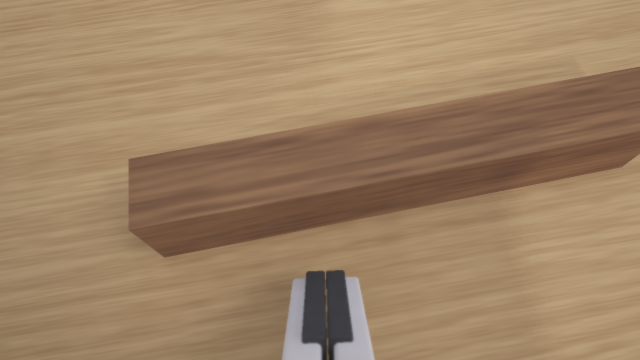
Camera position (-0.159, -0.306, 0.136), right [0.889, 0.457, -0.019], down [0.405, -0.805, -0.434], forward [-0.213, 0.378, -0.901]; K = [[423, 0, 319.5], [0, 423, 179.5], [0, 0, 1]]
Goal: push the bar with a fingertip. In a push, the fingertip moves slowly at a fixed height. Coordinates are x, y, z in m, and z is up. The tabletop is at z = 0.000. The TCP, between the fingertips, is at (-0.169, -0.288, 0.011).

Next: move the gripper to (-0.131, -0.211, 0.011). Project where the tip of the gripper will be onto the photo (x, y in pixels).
(530, 147)

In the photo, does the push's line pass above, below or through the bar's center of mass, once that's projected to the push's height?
Below it

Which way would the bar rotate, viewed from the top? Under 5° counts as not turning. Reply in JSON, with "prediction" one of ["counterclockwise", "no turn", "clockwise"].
{"prediction": "counterclockwise"}

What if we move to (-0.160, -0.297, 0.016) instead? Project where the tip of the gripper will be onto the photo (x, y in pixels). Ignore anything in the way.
(342, 349)

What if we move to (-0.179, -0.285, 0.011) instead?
(300, 278)

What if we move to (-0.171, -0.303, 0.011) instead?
(294, 351)

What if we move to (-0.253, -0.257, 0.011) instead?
(153, 114)
